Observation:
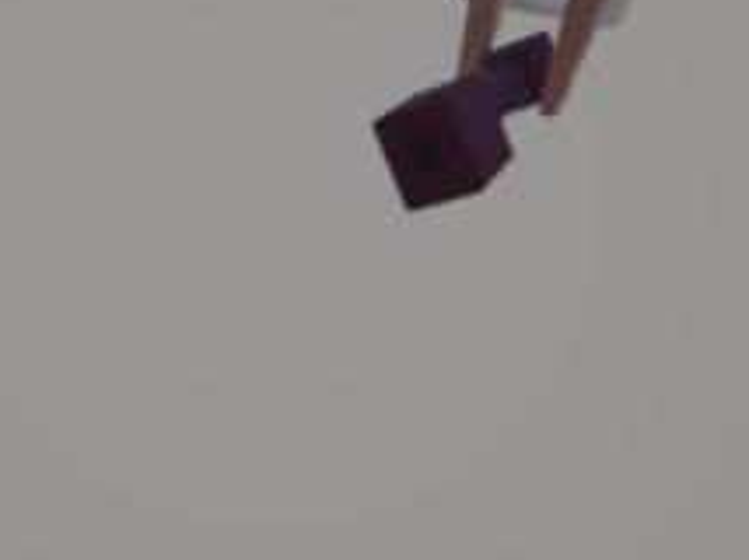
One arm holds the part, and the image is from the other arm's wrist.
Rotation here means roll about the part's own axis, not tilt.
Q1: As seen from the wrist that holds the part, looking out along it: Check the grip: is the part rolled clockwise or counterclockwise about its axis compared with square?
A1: Clockwise

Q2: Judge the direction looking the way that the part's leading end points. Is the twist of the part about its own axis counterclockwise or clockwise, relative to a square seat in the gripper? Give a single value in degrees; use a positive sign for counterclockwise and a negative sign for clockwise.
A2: -29
